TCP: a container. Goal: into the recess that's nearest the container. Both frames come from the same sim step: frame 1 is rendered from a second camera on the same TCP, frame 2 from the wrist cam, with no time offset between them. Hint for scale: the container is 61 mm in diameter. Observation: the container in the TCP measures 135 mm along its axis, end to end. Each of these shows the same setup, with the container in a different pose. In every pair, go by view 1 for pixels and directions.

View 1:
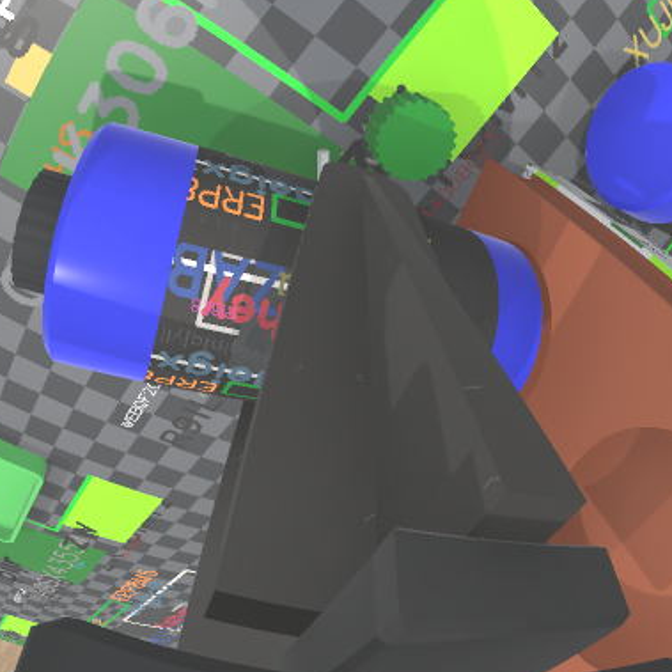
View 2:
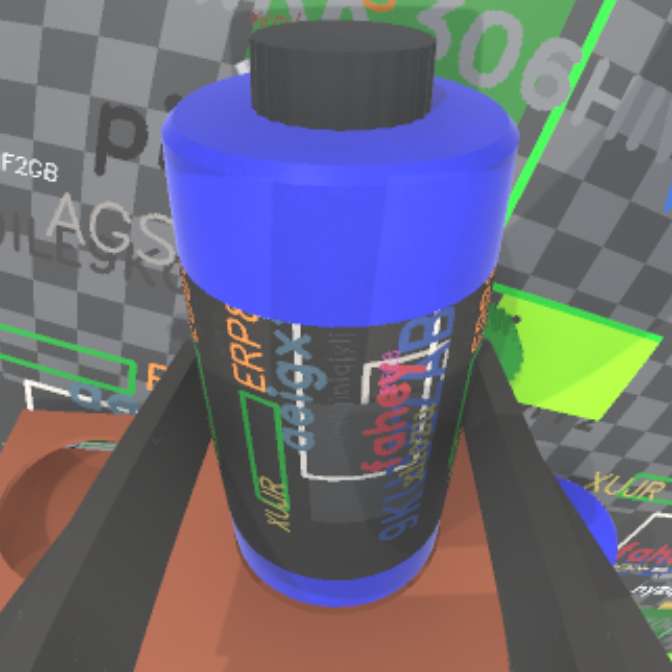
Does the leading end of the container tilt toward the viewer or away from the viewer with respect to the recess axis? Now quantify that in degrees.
1° away
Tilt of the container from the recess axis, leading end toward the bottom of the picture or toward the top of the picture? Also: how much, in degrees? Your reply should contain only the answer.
2° down
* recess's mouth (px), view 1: (482,332)
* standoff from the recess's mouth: 1.9 mm

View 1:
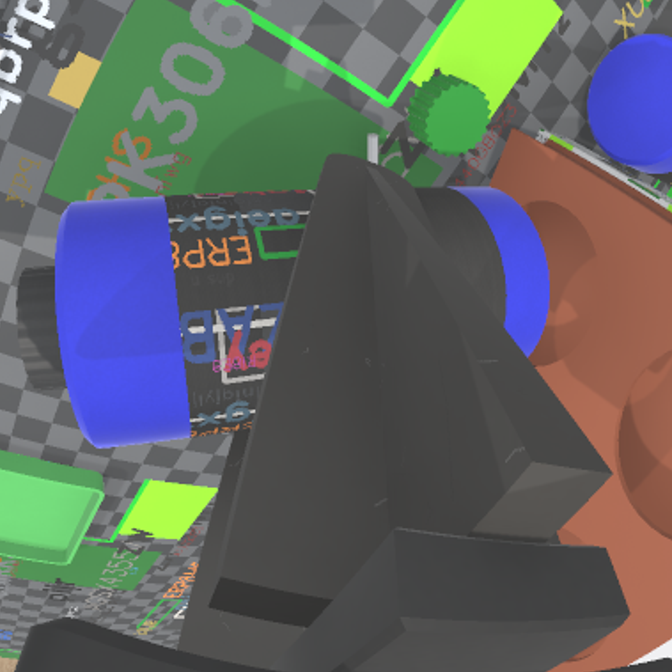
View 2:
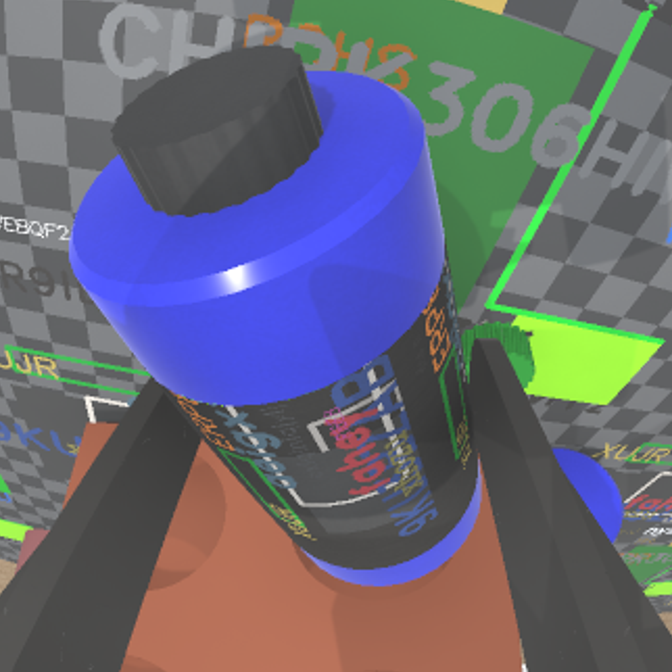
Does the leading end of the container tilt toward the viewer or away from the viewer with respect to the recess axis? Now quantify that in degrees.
4° toward
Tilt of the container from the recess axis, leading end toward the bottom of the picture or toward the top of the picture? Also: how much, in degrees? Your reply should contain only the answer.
7° up
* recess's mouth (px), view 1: (531,283)
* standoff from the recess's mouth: 30.2 mm

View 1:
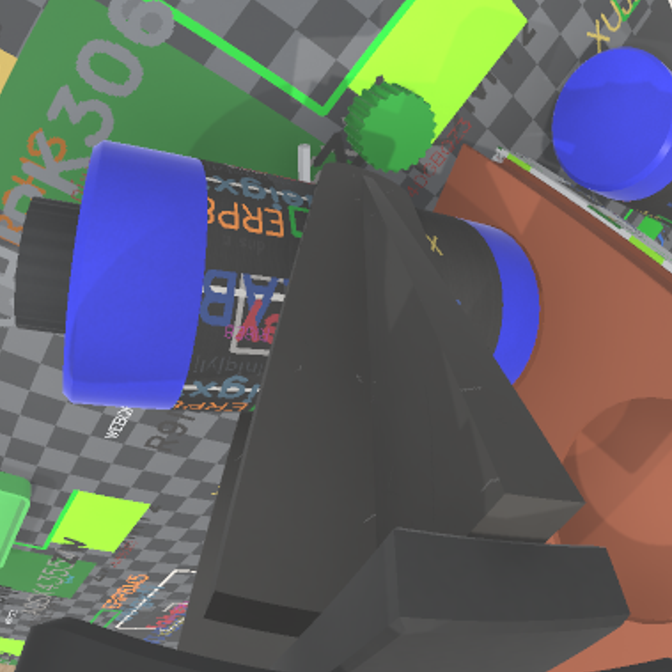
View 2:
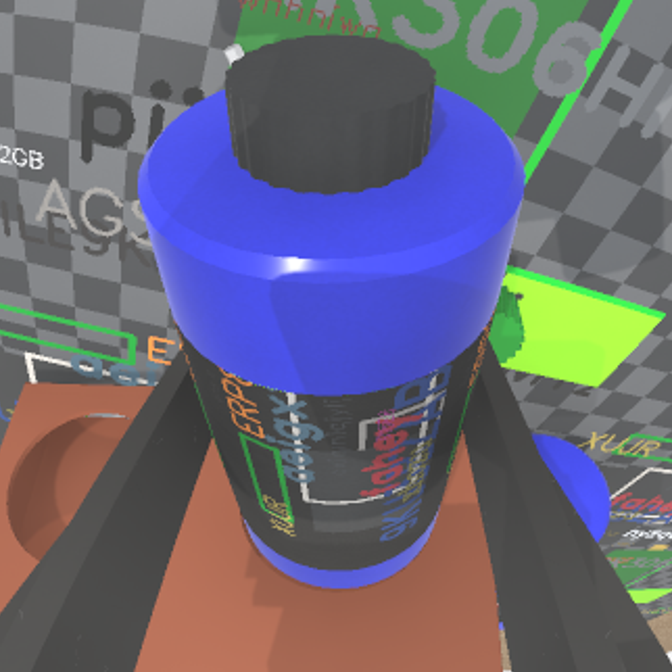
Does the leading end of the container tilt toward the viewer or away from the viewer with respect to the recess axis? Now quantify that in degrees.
1° away
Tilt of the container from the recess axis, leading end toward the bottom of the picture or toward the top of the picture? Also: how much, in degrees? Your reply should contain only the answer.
1° down
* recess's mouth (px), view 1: (472,315)
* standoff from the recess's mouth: 0.9 mm

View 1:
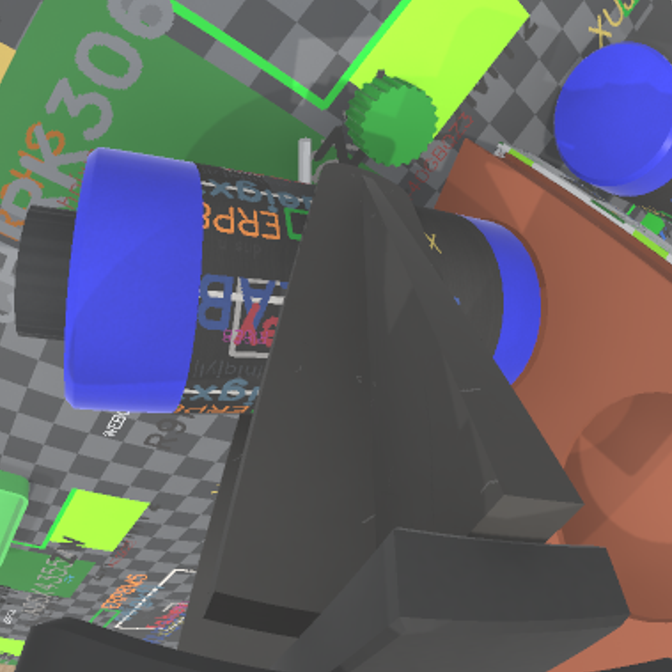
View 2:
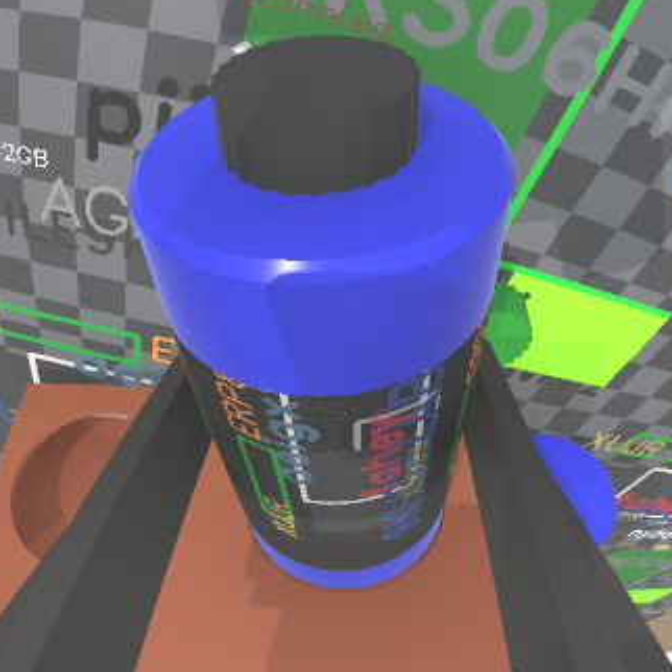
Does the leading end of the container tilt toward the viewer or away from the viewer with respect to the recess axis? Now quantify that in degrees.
0°
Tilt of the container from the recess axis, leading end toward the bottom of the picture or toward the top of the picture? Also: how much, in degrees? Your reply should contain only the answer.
0°
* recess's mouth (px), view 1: (474,310)
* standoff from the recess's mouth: 0.1 mm
